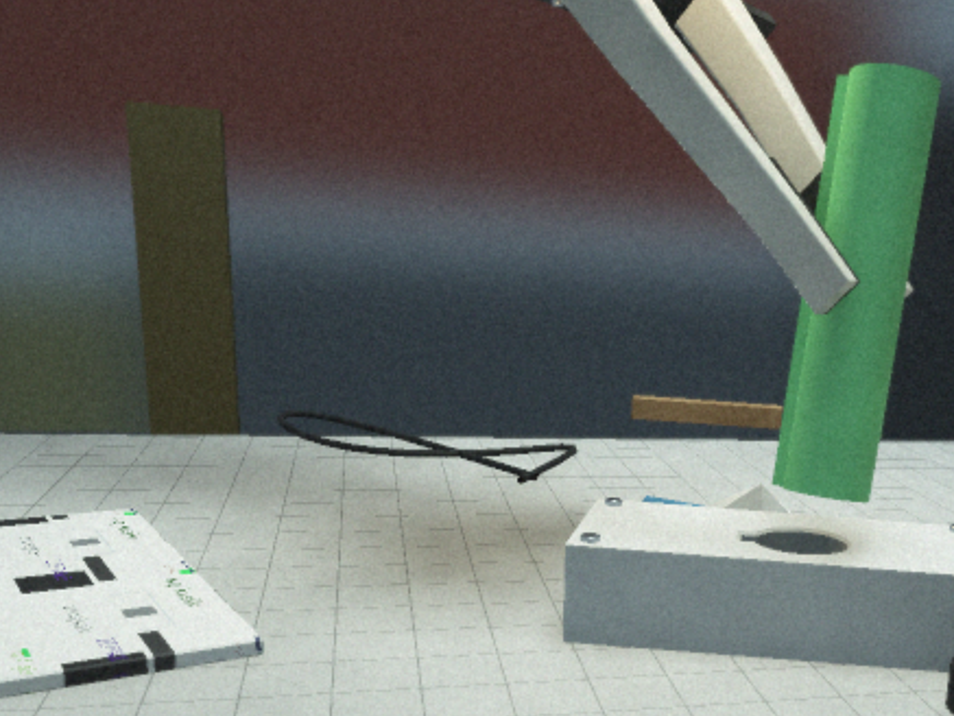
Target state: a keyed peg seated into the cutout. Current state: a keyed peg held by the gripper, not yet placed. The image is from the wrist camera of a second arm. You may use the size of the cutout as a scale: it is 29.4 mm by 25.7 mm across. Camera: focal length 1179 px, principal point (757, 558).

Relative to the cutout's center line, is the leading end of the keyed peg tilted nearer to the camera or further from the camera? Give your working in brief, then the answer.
If it were straight, the keyed peg would be seen about 77° from end-on
It's seen about 86° from end-on
Its tail end leans 86 - 77 = 9° further from the camera, so its leading end points nearer to the camera
So: Nearer

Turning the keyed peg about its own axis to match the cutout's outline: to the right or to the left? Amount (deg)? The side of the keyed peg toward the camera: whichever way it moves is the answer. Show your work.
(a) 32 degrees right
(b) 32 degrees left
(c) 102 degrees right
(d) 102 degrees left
Across its leading end, its midline runs from (783, 486) to (870, 503)
Matched to the cutout, that would run from (775, 486) to (875, 502)
So it's rolled about 32° to the left
So: a

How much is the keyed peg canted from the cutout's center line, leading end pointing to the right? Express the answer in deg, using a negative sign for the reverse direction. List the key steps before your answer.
Leading end at (825, 494)
50 mm back along its center line: (857, 306)
If it were straight, that would be at (842, 304)
The difference has a component of 15.0 px to the right
At about 3.88 px/mm, that's 15.0 / 3.88 = 3.9 mm
Its tail end leans asin(3.9 / 50) = 4° that way, so its leading end points to the left
So: -4

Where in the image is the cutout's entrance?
(801, 540)

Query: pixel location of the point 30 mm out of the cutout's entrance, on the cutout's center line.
(810, 432)

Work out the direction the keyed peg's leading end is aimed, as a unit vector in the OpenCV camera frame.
[-0.16, 0.98, 0.14]

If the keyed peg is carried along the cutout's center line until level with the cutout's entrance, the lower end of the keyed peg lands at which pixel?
(821, 546)

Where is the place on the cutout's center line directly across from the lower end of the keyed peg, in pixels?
(805, 489)
